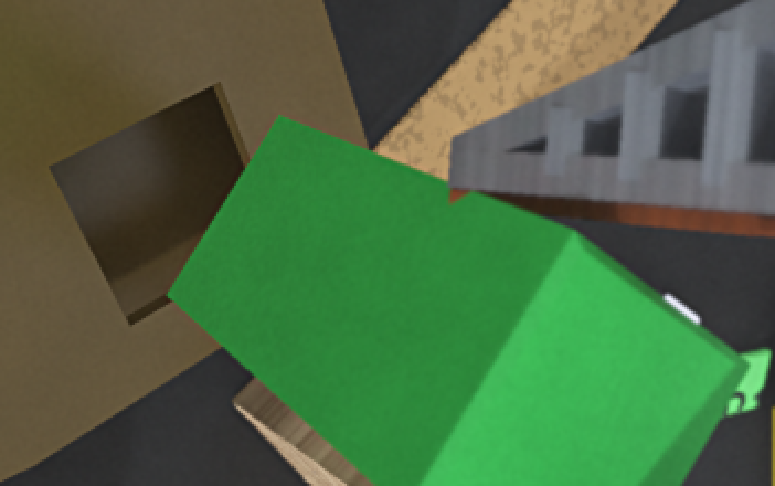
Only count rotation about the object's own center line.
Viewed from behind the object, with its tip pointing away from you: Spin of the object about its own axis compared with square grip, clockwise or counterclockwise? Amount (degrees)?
26.8° clockwise
